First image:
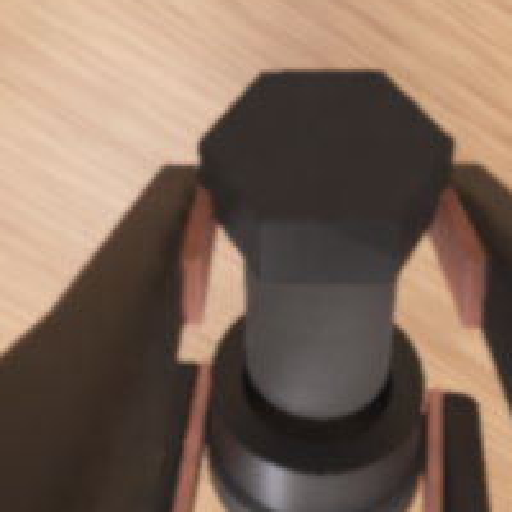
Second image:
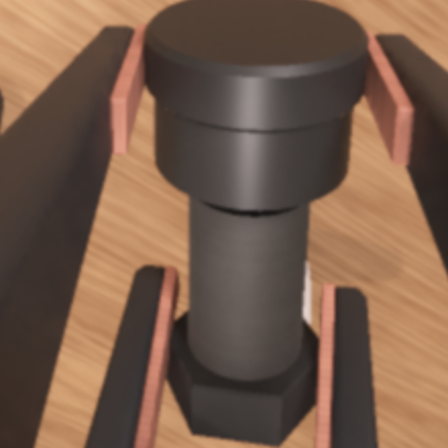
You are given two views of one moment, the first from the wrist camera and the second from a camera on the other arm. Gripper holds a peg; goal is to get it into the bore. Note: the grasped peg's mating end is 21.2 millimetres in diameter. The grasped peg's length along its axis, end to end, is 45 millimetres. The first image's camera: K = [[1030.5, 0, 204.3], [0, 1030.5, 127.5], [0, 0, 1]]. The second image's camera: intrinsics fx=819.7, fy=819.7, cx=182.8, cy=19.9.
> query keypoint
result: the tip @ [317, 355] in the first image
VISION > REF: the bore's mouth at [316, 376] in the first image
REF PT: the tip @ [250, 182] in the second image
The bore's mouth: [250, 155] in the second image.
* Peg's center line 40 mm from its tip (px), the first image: [324, 168]
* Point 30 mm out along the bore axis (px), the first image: [321, 248]
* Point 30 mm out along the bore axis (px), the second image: [245, 299]
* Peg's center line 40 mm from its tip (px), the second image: [243, 364]
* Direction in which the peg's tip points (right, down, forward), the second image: [0.00, -0.94, -0.35]
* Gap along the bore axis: 5.3 mm
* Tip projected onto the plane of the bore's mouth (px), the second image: [250, 155]
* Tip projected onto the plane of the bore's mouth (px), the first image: [316, 376]
